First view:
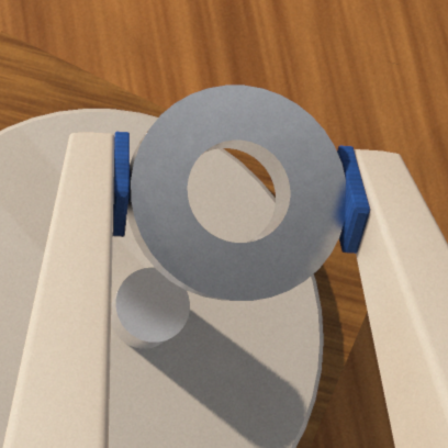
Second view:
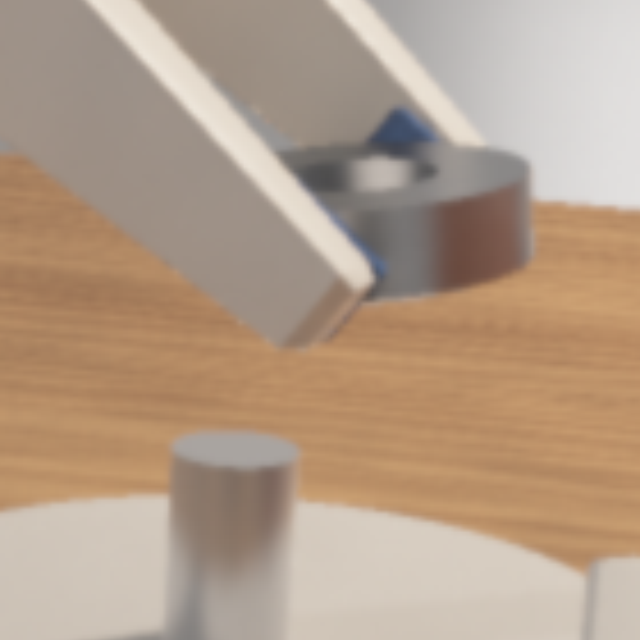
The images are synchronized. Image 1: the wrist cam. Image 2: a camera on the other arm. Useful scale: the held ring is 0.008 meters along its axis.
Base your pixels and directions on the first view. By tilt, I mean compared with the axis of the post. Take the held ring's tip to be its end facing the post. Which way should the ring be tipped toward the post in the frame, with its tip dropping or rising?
dropping

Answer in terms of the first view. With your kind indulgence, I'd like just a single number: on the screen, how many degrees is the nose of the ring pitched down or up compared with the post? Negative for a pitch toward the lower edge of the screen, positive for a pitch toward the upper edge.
+6.3°

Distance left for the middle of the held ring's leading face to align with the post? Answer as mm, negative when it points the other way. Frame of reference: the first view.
9.6

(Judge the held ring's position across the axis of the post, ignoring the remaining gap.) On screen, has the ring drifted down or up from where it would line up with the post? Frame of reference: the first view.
Up

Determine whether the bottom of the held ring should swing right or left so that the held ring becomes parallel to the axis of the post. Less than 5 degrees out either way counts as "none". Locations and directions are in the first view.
none
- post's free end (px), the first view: (152, 304)
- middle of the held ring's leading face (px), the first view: (227, 196)
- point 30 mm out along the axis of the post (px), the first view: (172, 283)
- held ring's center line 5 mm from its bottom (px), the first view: (234, 193)
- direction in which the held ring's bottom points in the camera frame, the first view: [-0.01, 0.17, 0.98]
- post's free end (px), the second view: (235, 448)
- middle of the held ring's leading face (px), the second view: (361, 264)
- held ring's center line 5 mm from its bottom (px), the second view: (358, 209)
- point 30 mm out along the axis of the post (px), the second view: (251, 139)
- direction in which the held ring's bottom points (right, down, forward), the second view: [0.06, 0.95, 0.30]
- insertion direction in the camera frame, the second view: [-0.05, 0.95, 0.30]
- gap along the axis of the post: 21.7 mm
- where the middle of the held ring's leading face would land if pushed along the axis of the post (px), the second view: (346, 495)
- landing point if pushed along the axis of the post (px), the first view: (206, 222)
